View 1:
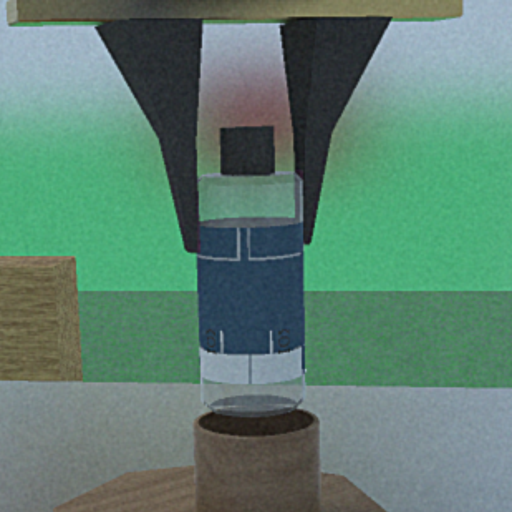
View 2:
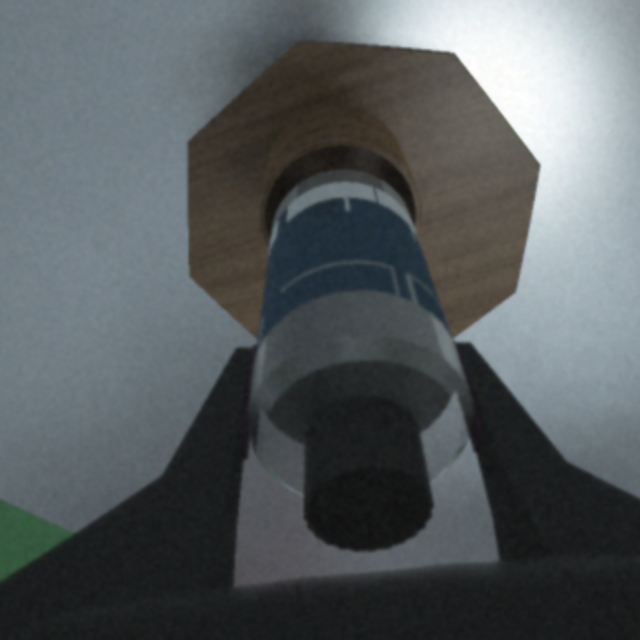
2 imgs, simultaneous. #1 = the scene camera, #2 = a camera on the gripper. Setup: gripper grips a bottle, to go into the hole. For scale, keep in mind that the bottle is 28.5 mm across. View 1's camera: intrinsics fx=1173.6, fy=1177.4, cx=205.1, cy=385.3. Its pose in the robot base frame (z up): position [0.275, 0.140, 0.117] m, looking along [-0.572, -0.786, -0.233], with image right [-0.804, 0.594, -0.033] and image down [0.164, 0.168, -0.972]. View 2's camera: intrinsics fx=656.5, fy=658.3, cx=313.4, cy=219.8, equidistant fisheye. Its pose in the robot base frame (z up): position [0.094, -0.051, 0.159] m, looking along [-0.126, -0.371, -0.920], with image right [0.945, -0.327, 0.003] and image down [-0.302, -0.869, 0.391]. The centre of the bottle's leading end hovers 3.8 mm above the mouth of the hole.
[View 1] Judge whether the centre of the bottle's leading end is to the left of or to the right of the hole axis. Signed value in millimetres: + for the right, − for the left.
-0.6

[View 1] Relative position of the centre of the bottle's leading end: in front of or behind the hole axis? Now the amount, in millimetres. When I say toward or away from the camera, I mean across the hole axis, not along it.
1.3 mm behind

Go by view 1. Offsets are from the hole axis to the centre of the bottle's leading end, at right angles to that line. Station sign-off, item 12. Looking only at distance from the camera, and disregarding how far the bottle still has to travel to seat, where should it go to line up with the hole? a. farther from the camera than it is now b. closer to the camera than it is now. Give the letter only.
b

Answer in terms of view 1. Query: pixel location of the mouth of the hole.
[256, 420]

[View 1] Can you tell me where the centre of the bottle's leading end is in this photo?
[253, 405]

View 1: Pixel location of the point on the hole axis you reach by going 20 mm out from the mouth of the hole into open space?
[254, 348]

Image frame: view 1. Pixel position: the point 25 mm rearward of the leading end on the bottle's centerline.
[251, 315]

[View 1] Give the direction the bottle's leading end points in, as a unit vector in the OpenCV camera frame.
[0.03, 0.97, 0.23]

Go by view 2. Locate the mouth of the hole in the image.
[340, 218]

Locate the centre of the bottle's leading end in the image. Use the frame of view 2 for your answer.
[342, 232]

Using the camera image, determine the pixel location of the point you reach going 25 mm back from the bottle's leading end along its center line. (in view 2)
[348, 292]

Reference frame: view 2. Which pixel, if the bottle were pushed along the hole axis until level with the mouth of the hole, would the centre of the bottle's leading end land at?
[341, 224]

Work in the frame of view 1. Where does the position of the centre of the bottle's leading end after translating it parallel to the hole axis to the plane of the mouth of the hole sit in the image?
[253, 419]

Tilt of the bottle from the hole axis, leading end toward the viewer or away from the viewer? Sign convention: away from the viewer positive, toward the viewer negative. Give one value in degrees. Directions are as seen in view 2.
0
